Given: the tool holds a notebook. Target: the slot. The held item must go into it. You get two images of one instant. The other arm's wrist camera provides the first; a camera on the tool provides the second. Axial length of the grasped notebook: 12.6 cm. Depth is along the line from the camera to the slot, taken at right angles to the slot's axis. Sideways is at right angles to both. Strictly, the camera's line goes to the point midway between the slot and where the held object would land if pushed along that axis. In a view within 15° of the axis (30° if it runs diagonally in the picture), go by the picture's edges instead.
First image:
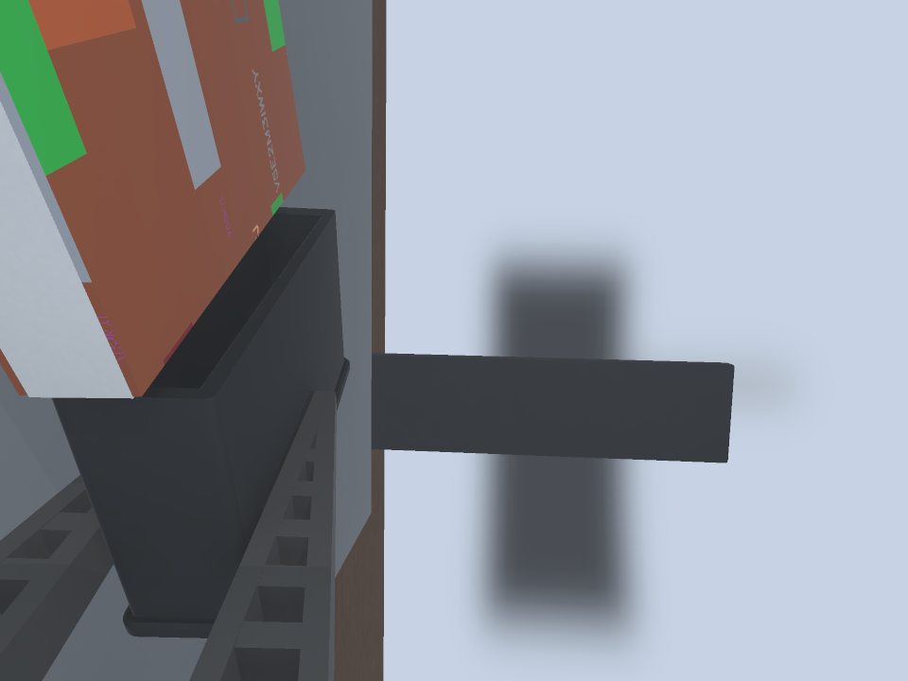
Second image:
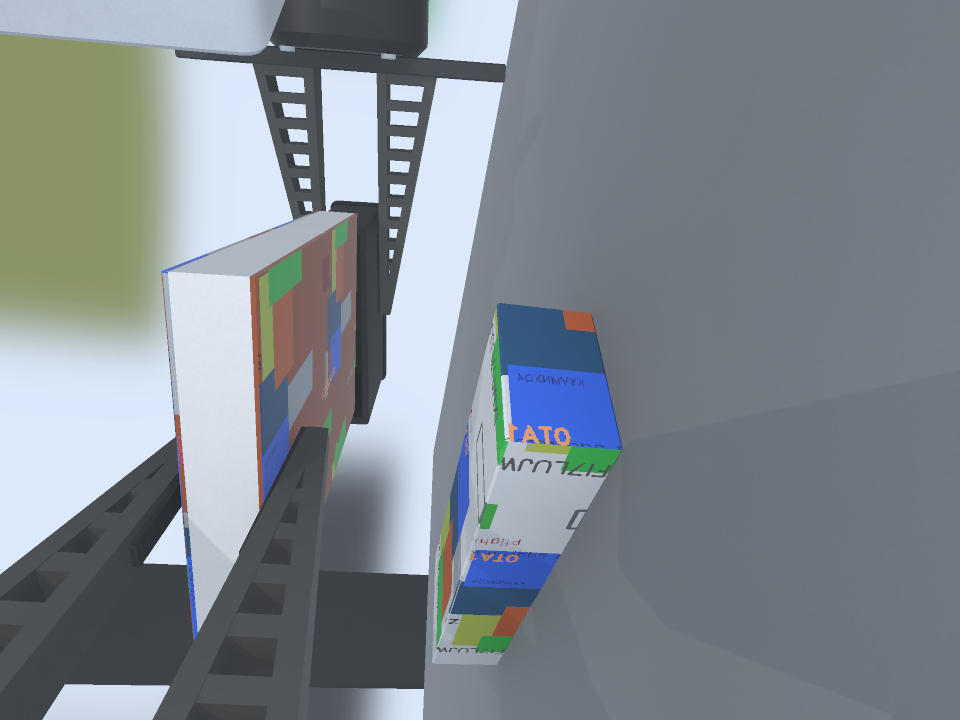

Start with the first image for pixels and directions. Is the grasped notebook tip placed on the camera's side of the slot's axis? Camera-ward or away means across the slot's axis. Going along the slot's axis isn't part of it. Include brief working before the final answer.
The first image: tip at (210, 247), slot at (240, 269)
The second image: tip at (337, 315), slot at (340, 332)
Let g be the gap along the axis, d the offset away from the first image's camera, and s the offset to the right in the first image
s ≈ -4.2 mm
In the first image it looks 4.2 mm out along the axis: 0.93 g + 0.37 d + 0.01 s = 4.2
In the second image it looks -3.9 mm across the axis (right is positive): 0.76 d - 0.65 s = -3.9
Solving: g = 8.0 mm, d = -8.7 mm
So: Yes

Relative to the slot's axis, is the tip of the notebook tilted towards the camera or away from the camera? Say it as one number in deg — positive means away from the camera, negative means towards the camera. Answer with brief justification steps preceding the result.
If it were straight, the notebook would be seen about 71° from end-on
It's seen about 66° from end-on
Its rear end leans 71 - 66 = 5° towards the camera, so its tip points away from the camera
So: +5

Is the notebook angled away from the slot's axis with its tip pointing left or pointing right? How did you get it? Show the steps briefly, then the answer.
Tip at (210, 247)
30 mm back along its center line: (152, 44)
If it were straight, that would be at (174, 42)
The difference has a component of 21.0 px left
At about 8.14 px/mm, that's 21.0 / 8.14 = 2.6 mm
Its rear end leans asin(2.6 / 30) = 5° that way, so its tip points right
So: Right

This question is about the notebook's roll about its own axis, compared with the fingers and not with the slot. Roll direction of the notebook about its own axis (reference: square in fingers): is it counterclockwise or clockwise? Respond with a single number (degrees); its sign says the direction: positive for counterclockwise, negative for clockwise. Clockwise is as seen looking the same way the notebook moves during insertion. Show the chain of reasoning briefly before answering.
Across its tip, its midline runs from (169, 246) to (251, 247)
Square in the fingers, that would run from (169, 246) to (251, 247)
So it's rolled about 0°
So: 0

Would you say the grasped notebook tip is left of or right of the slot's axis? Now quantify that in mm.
4.2 mm left

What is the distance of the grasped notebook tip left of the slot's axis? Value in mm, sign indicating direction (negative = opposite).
+4.2

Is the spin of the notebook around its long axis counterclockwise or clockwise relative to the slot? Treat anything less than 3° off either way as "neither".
neither

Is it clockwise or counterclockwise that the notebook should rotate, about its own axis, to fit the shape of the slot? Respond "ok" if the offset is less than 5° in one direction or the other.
ok
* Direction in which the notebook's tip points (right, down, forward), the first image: [0.00, 0.82, 0.58]
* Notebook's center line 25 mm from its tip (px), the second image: (325, 333)
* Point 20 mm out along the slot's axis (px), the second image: (330, 352)
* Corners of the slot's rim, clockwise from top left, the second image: (317, 233), (357, 236), (361, 418), (326, 416)
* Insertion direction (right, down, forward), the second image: [-0.03, -0.40, 0.91]
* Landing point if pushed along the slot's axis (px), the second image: (341, 308)
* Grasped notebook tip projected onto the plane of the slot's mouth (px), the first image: (218, 291)

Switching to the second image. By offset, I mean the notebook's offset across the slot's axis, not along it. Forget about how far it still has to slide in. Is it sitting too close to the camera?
Yes

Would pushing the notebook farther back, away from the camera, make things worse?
No
